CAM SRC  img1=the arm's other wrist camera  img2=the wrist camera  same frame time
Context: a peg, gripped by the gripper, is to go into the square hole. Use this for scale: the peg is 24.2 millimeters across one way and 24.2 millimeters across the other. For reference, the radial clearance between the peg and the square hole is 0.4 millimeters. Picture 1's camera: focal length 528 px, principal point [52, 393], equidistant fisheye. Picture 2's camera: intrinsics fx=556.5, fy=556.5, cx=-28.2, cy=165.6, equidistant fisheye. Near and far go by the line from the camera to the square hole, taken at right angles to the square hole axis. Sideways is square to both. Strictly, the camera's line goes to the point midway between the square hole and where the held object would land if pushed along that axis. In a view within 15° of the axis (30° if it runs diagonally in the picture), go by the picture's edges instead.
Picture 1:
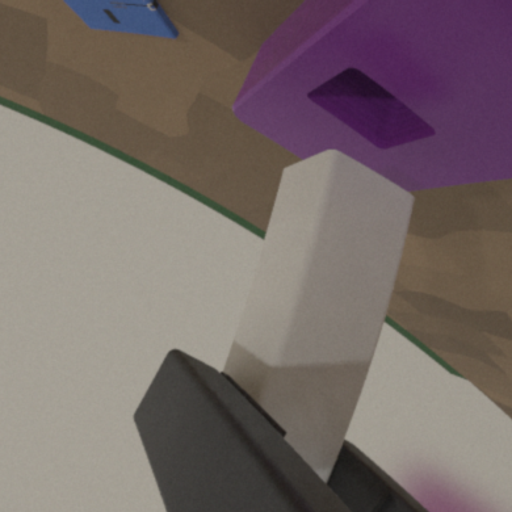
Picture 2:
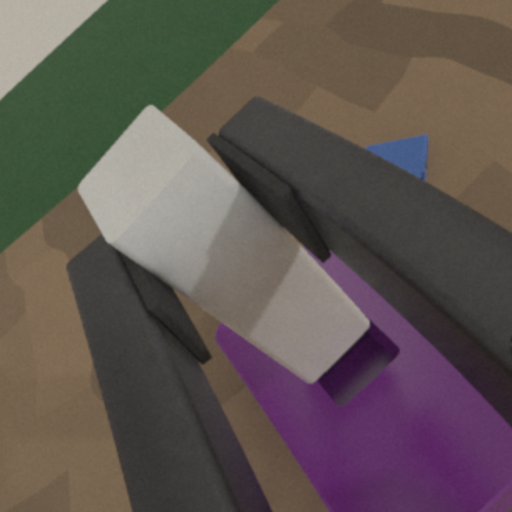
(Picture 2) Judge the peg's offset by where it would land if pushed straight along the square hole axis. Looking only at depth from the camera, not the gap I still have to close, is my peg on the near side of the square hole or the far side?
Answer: It's on the far side.
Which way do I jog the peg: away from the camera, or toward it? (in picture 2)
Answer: toward
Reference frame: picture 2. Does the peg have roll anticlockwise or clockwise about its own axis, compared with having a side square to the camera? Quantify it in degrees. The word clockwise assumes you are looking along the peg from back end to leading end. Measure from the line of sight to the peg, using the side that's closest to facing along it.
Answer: clockwise, 6°
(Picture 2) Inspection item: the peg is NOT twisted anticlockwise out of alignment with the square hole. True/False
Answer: True
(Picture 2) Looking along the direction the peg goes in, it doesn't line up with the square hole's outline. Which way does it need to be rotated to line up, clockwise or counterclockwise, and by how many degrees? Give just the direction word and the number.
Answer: counterclockwise 3
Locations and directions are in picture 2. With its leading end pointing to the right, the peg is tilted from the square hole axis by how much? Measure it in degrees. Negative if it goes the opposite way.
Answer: 7
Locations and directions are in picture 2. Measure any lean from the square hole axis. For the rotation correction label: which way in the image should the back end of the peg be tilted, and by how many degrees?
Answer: Right, 7°
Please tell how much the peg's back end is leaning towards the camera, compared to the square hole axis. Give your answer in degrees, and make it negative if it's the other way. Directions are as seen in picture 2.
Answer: 5
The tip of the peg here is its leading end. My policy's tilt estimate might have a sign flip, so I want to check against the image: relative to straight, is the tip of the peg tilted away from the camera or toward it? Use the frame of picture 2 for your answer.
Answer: The tip is tilted away from the camera.
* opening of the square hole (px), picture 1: [369, 112]
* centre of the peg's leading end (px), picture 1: [347, 182]
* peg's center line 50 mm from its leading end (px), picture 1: [287, 387]
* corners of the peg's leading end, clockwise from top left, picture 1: [281, 169], [333, 147], [417, 198], [358, 209]
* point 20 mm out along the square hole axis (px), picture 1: [340, 181]
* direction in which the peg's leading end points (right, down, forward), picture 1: [0.30, -0.94, -0.17]
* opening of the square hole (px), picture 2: [349, 356]
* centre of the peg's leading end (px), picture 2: [318, 329]
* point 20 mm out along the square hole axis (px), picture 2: [330, 324]
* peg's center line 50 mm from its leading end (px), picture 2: [232, 252]
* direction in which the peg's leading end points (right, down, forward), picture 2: [0.79, 0.53, 0.32]
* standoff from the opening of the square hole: 1.77 cm
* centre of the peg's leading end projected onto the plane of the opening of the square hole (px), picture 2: [336, 356]
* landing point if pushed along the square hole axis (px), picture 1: [371, 122]
